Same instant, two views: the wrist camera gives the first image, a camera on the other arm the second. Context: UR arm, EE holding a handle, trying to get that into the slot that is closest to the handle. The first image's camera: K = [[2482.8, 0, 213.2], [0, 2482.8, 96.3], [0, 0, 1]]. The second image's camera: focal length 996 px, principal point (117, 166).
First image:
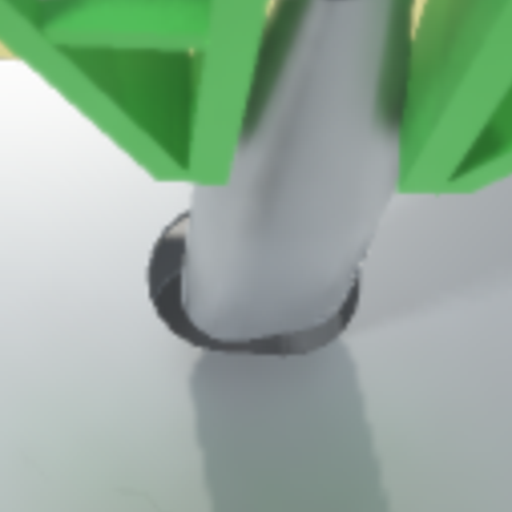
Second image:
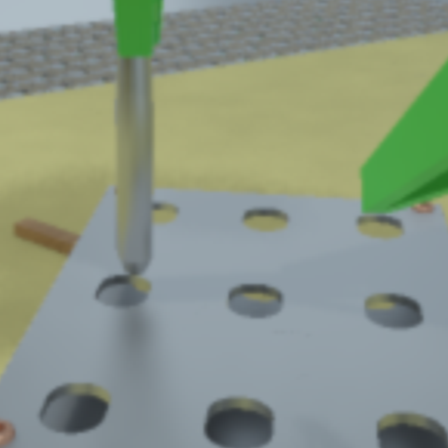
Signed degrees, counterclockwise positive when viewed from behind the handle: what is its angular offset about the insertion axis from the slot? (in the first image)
+15
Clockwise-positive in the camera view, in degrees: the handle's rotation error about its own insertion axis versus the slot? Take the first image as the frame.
-15°
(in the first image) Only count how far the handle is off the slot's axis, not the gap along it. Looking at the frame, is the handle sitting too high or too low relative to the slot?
Too low
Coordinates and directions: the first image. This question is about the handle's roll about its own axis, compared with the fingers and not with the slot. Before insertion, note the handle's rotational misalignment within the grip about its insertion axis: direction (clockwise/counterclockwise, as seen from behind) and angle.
Counterclockwise, 13°
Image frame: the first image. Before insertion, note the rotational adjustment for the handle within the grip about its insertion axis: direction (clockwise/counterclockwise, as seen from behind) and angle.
Clockwise, 13°
